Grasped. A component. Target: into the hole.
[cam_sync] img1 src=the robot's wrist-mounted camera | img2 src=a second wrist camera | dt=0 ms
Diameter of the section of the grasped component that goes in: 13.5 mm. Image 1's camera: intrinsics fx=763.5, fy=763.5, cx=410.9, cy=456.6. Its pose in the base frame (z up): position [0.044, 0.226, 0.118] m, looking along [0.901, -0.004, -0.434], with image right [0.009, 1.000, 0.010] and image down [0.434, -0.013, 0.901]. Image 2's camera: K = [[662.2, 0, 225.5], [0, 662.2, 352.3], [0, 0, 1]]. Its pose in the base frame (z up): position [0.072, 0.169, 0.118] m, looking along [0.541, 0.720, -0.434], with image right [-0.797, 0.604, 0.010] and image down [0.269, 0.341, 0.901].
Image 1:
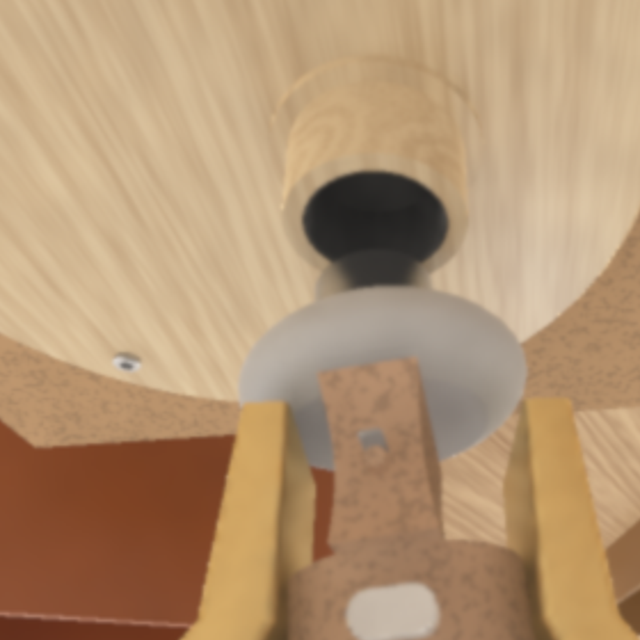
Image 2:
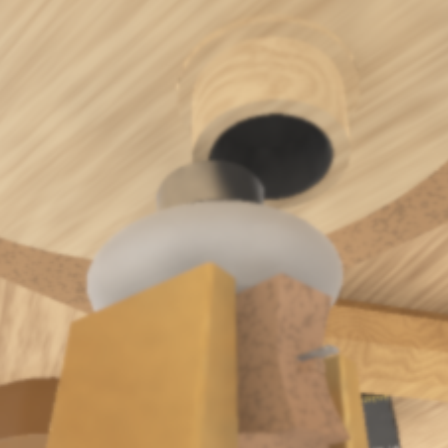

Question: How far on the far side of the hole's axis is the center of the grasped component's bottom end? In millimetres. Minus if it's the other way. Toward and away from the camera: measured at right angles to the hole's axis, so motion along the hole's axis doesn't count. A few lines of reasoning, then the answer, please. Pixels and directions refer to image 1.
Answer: Image 1: tip at (372, 287), hole at (375, 226)
Image 2: tip at (209, 191), hole at (270, 160)
Let g be the gap along the axis, d the offset away from image 1's camera, and s the offset to the right in image 1
s ≈ -0.2 mm
In image 1 it looks 6.6 mm out along the axis: 0.74 g + 0.68 d = 6.6
In image 2 it looks -8.0 mm across the axis (right is positive): -0.88 d + 0.47 s = -8.0
Solving: g = 0.7 mm, d = 9.0 mm
Answer: +9.0
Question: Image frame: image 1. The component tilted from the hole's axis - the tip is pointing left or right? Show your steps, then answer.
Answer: Tip at (372, 287)
30 mm back along its center line: (400, 536)
If it were straight, that would be at (369, 537)
The difference has a component of 31.0 px right
At about 10.34 px/mm, that's 31.0 / 10.34 = 3.0 mm
Its tail end leans asin(3.0 / 30) = 6° that way, so its tip points left
Answer: Left
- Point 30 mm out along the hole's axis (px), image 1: (372, 493)
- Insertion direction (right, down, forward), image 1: [-0.01, -0.90, 0.43]
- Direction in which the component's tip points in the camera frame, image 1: [-0.11, -0.90, 0.42]
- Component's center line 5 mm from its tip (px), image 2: (211, 225)
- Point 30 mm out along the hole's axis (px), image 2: (282, 389)
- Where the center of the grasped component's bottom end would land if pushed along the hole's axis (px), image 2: (209, 187)
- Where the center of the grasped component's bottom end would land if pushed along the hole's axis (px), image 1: (373, 281)
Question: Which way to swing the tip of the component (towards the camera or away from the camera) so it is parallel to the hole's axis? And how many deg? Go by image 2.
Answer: Away, 5°
